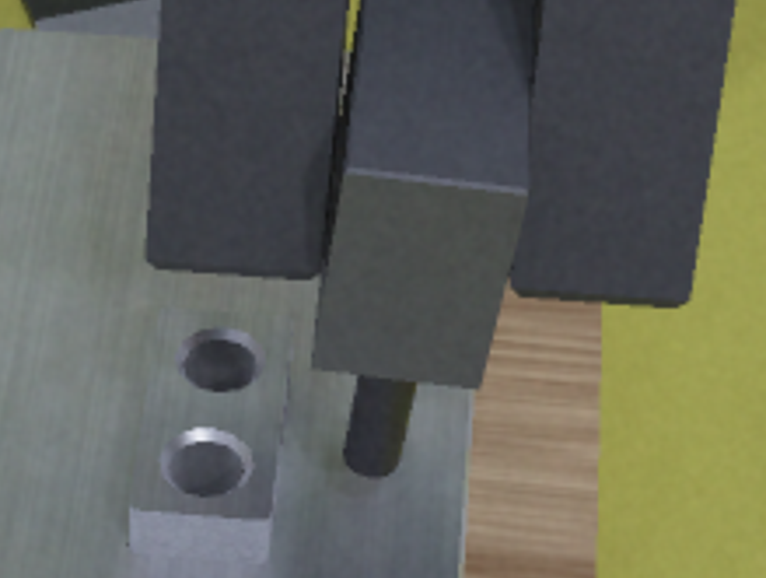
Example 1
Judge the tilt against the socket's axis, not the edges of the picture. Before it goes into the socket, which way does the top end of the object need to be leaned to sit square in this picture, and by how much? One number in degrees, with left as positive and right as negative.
4°
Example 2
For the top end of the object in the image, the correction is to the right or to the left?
left
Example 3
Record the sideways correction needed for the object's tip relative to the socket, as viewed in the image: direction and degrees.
Right, 4°
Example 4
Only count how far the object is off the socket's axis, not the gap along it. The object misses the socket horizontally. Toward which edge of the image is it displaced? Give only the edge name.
right
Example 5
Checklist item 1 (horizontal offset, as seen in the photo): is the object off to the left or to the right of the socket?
Right
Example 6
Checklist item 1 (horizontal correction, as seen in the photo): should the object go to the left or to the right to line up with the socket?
Left
